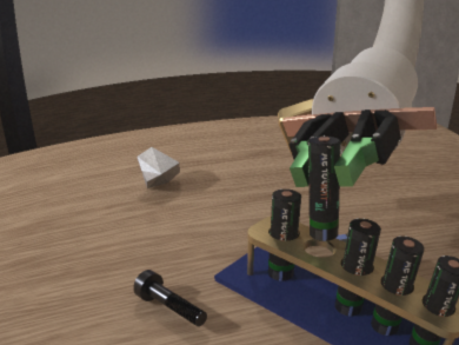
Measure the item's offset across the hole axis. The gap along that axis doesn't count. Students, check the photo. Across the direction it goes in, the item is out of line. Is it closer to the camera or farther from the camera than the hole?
Farther
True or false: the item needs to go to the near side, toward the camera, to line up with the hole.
True
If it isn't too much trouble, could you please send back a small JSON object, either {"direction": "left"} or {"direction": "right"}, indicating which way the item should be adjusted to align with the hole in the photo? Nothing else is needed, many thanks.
{"direction": "left"}
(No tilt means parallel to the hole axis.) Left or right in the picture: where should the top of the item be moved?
Right
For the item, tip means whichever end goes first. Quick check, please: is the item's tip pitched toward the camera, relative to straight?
Yes
